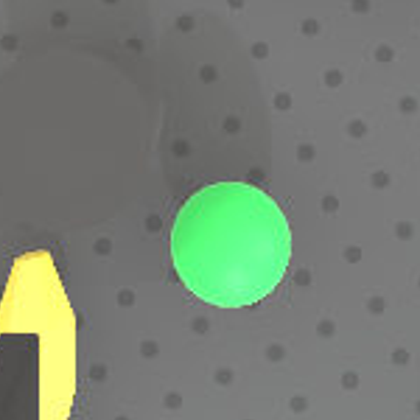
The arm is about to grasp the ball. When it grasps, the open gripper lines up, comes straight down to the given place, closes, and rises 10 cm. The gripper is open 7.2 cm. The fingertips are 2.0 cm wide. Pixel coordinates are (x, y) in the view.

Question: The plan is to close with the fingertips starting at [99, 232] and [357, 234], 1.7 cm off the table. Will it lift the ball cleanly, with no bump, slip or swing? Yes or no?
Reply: Yes
